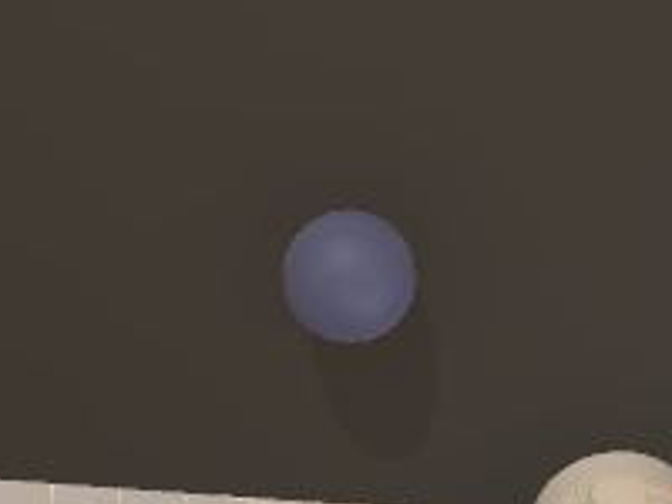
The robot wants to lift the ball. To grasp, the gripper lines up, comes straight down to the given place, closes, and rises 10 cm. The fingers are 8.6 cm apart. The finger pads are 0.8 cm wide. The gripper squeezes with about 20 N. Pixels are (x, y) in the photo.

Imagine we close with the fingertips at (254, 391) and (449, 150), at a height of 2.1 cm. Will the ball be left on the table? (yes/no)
no
